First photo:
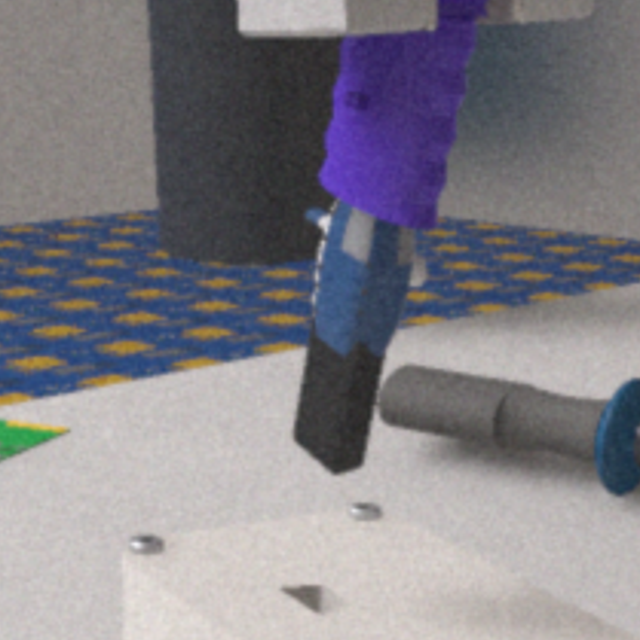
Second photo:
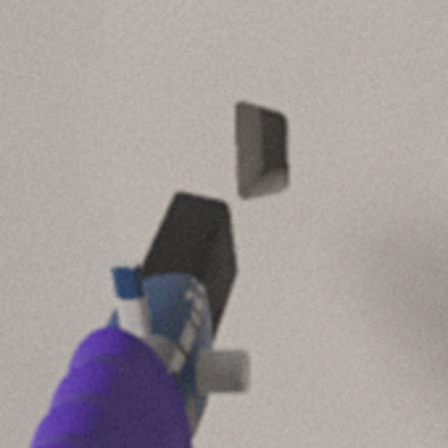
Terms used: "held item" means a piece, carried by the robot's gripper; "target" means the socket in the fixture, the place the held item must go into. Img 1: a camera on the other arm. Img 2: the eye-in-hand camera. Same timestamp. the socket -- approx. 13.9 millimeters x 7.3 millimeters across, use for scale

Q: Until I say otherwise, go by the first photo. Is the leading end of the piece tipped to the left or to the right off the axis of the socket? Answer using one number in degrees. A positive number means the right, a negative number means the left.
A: -8
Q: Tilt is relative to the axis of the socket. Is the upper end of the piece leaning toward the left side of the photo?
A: No
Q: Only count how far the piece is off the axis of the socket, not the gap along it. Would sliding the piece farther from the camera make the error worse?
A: No
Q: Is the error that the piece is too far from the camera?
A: No
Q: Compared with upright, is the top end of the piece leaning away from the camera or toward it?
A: toward
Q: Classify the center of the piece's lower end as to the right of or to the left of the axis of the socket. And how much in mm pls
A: 1.1 mm right
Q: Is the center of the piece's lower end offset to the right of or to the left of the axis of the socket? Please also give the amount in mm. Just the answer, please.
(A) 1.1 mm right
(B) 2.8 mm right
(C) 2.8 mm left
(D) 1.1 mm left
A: A
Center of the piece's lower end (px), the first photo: (329,455)
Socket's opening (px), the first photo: (318,598)
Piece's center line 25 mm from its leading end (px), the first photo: (358,300)
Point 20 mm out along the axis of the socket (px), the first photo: (321,478)
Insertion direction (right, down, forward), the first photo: [0.00, 0.94, 0.34]
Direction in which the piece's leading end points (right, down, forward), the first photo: [-0.13, 0.85, 0.51]
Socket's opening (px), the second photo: (262,151)
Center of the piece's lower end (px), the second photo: (208,237)
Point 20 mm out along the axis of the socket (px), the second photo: (230,186)
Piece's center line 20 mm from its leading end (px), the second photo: (173,325)
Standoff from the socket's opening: 25.3 mm
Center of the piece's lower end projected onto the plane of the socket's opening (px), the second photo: (250,187)
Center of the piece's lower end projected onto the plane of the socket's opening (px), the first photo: (324,610)
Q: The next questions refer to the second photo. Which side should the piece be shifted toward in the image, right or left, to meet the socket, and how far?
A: Right, 2.0 mm
